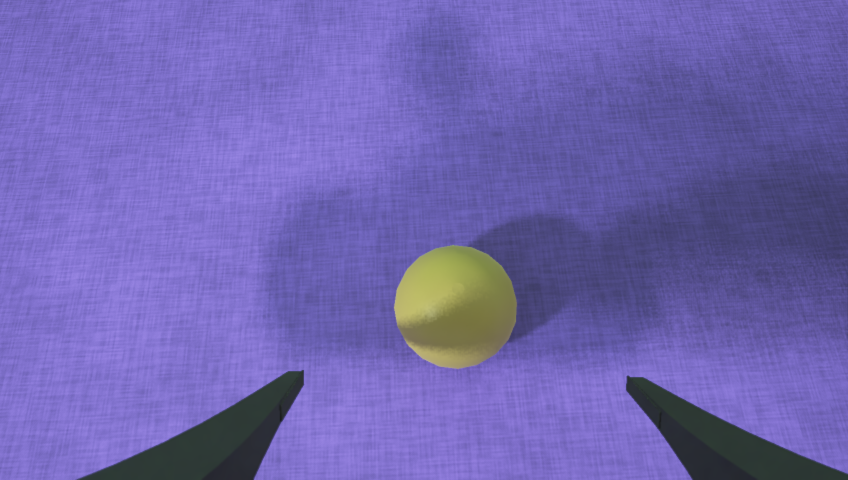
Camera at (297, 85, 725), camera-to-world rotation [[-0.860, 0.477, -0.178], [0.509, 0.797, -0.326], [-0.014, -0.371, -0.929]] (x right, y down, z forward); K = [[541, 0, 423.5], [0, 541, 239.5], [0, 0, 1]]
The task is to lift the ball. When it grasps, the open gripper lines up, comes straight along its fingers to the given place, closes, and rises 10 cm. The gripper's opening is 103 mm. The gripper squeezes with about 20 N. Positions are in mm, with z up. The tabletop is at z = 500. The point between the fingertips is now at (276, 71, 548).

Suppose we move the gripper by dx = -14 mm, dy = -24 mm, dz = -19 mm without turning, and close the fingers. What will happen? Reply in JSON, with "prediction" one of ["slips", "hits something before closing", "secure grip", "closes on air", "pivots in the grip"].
{"prediction": "secure grip"}

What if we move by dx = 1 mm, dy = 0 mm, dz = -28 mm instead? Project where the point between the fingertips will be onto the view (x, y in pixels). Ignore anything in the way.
(458, 390)

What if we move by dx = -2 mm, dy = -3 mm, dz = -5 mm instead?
(464, 370)

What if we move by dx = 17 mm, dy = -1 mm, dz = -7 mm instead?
(419, 407)
